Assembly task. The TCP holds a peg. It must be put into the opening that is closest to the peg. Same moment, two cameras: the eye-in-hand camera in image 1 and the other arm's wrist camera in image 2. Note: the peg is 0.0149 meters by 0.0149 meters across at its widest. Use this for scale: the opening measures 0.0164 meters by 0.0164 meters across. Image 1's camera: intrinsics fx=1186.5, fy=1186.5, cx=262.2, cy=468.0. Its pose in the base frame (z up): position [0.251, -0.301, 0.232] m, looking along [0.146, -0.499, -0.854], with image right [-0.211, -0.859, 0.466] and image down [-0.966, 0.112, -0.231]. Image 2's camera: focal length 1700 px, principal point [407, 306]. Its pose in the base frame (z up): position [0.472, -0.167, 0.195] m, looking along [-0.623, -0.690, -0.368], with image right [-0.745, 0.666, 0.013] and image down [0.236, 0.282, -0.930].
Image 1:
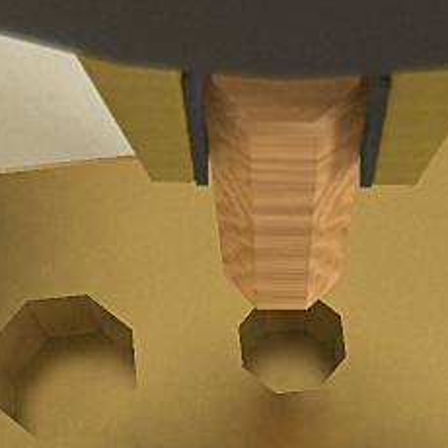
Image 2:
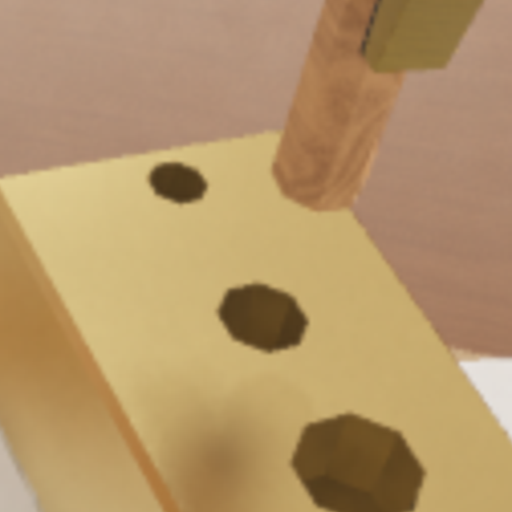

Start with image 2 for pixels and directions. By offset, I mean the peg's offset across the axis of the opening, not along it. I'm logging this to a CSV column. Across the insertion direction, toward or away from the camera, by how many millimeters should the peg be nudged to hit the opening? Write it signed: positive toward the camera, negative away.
-1.3
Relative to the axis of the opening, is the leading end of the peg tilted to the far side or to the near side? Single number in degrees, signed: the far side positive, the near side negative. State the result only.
0.0
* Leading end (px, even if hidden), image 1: [282, 257]
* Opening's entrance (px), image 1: [292, 341]
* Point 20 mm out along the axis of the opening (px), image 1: [294, 298]
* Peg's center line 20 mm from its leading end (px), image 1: [283, 189]
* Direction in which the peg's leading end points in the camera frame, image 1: [0.01, 0.20, 0.98]
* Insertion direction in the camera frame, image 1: [0.01, 0.20, 0.98]
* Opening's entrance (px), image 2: [263, 317]
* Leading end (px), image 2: [315, 183]
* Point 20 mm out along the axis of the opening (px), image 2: [288, 241]
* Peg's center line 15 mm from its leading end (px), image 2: [338, 117]
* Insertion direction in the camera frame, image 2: [-0.29, 0.67, 0.69]
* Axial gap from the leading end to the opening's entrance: 35.8 mm
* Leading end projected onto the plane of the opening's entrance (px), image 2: [267, 323]
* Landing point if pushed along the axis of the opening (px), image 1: [281, 342]
